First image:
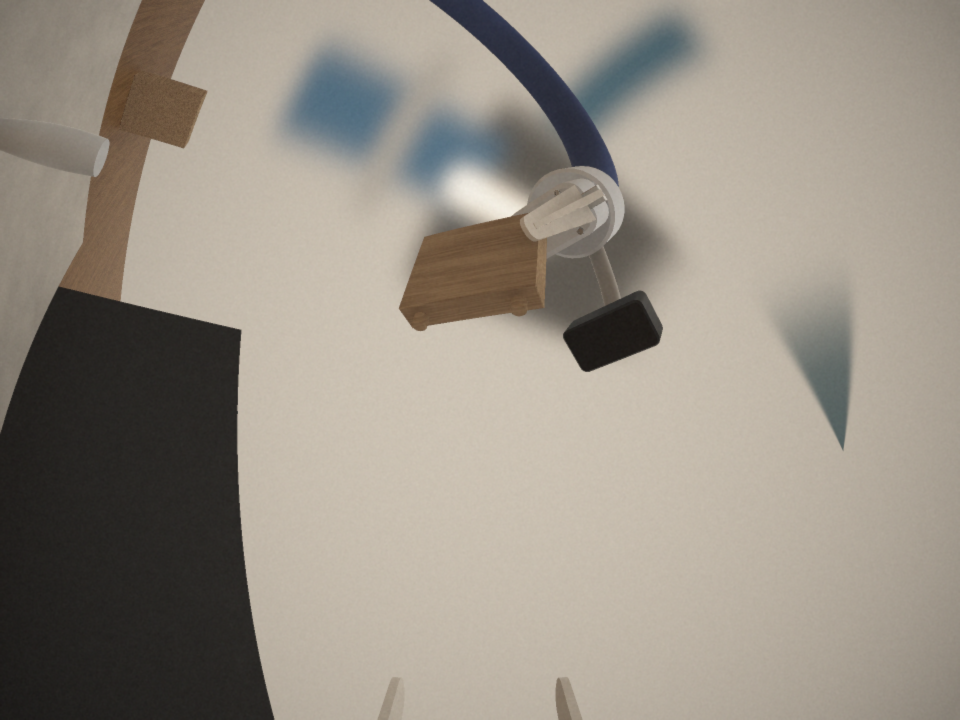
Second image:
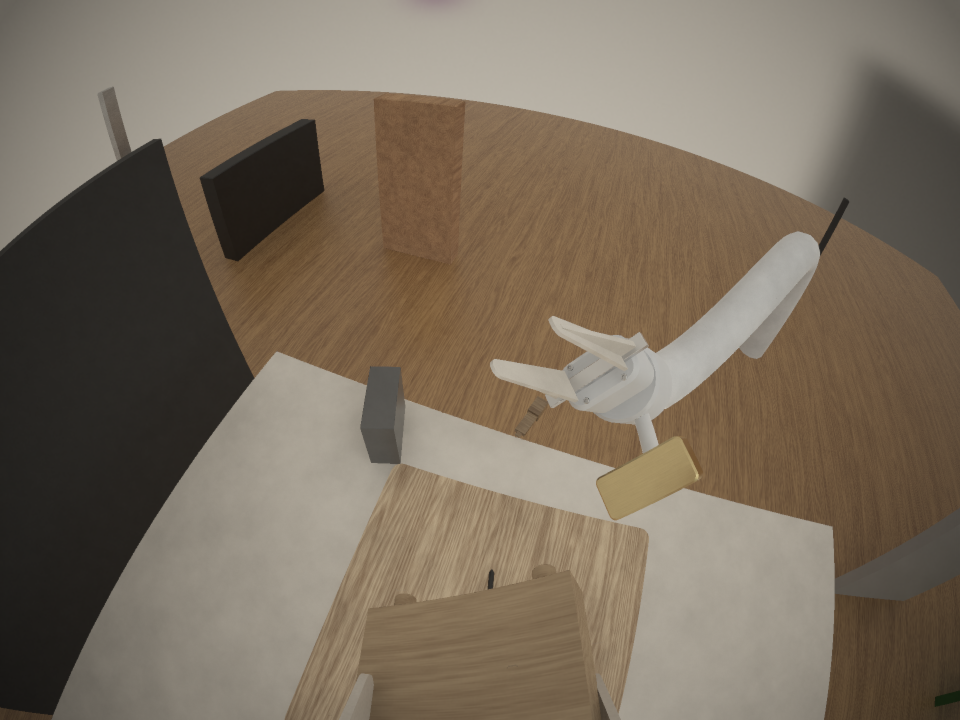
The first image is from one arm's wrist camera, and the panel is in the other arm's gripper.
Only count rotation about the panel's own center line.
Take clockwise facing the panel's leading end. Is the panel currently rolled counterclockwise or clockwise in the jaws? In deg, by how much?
24° clockwise
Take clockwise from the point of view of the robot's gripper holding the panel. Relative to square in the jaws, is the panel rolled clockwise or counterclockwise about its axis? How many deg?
24° counterclockwise
